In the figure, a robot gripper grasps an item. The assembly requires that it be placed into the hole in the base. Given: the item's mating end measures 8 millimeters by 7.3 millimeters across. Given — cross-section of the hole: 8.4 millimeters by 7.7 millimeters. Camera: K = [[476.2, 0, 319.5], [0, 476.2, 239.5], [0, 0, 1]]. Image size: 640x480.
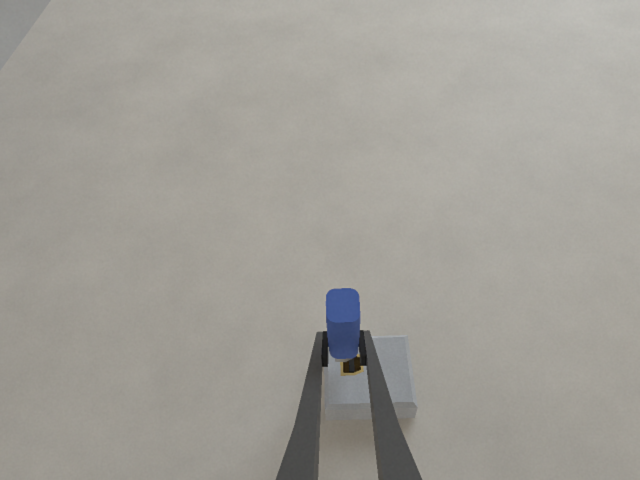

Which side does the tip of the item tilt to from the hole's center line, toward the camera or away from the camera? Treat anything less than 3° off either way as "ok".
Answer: Away
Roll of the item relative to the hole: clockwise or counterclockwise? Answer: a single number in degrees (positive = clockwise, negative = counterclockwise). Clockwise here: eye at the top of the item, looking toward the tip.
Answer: +1
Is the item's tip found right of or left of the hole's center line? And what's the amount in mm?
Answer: 3 mm left
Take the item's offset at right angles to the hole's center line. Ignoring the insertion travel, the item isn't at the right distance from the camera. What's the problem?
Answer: It's too far from the camera.
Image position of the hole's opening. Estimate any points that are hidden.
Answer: [351, 363]
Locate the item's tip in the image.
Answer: [343, 352]
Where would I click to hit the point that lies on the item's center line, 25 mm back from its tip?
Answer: [343, 333]
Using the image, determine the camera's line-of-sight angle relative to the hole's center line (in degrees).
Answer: 25
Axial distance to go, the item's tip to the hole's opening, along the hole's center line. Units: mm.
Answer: 8 mm
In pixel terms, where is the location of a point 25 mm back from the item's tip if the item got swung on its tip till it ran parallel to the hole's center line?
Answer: [342, 323]
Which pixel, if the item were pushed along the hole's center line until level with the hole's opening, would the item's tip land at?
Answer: [343, 360]
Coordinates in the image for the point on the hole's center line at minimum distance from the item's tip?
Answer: [351, 355]
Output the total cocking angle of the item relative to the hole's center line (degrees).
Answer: 9
